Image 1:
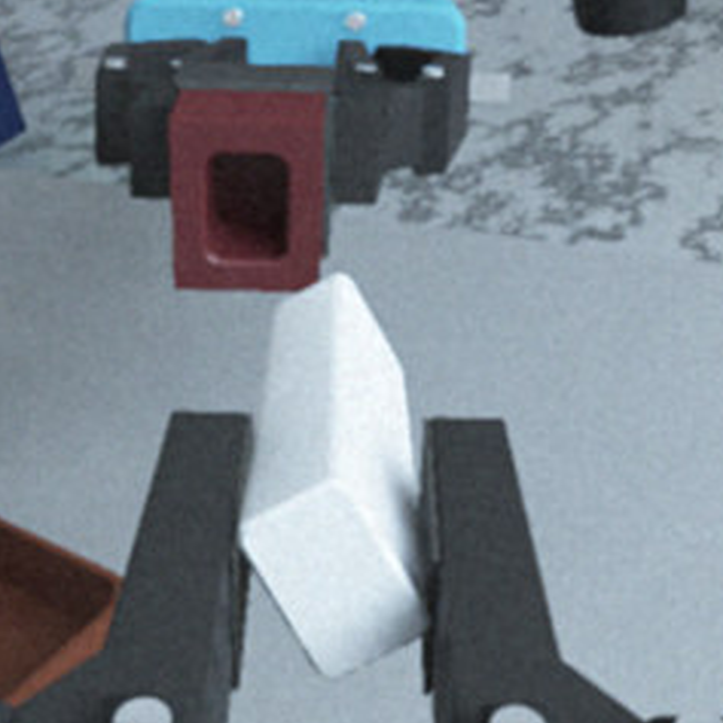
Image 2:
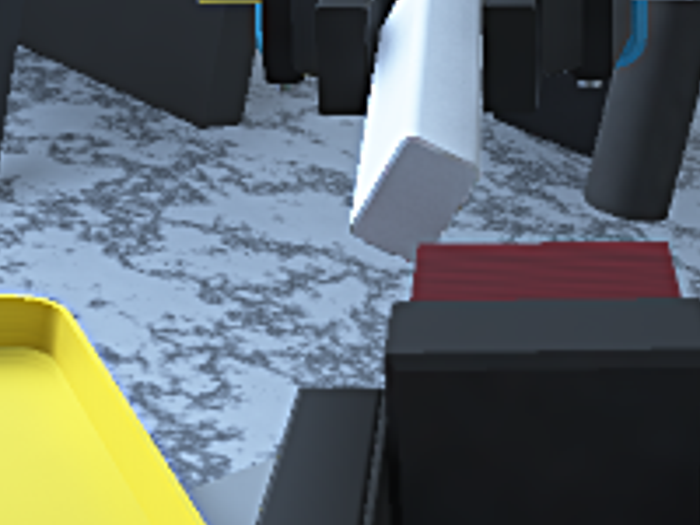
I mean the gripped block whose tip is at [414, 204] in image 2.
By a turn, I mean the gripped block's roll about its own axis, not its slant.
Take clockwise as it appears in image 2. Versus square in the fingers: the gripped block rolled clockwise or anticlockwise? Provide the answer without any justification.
clockwise
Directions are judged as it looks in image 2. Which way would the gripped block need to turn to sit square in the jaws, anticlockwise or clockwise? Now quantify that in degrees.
anticlockwise, 30°
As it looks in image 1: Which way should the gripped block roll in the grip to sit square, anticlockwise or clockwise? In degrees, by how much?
clockwise, 30°
